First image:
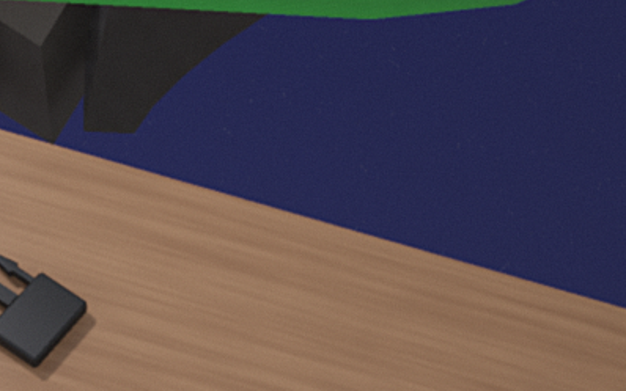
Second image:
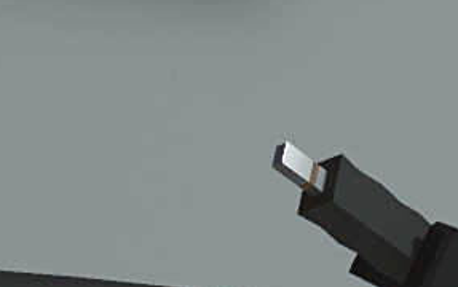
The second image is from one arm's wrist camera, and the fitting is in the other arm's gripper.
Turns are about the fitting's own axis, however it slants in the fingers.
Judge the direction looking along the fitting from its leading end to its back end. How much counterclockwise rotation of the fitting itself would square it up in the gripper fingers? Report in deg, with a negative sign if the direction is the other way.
-30
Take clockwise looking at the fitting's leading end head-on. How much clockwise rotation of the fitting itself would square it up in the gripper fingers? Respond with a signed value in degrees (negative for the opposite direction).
30
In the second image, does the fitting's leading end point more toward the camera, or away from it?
Toward
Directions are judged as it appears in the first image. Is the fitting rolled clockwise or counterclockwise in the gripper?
Clockwise
